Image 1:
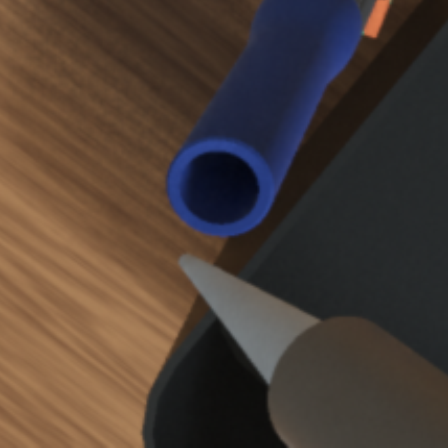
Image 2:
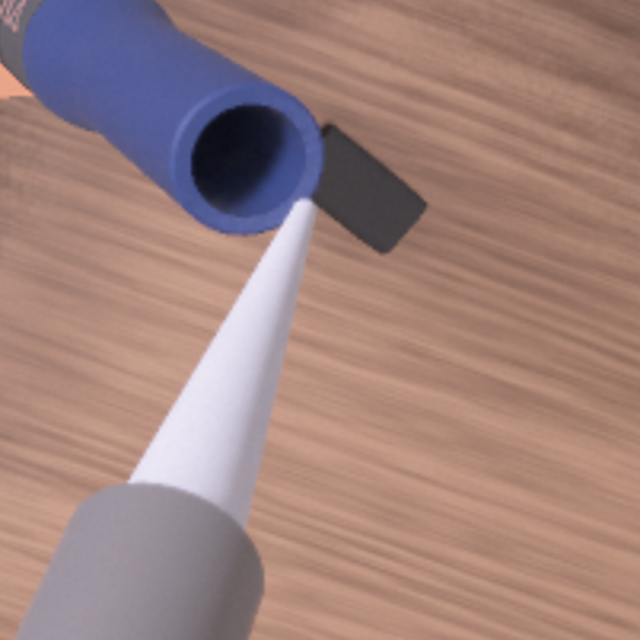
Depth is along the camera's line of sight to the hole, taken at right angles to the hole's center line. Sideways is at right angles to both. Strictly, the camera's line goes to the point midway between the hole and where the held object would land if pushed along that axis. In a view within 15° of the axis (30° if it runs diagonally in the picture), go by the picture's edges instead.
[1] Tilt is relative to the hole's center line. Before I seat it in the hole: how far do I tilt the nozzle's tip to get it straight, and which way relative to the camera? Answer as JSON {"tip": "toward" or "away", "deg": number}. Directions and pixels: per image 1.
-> {"tip": "toward", "deg": 24}

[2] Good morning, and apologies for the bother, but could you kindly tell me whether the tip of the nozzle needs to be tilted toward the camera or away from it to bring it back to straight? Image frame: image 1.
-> Toward

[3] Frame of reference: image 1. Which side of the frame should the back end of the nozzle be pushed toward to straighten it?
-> Left

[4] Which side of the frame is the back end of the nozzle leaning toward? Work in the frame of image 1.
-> Right

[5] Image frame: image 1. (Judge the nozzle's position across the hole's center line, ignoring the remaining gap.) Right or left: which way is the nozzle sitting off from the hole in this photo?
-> right

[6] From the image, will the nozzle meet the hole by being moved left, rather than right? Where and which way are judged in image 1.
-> Yes

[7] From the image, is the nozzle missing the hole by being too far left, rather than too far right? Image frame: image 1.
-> No
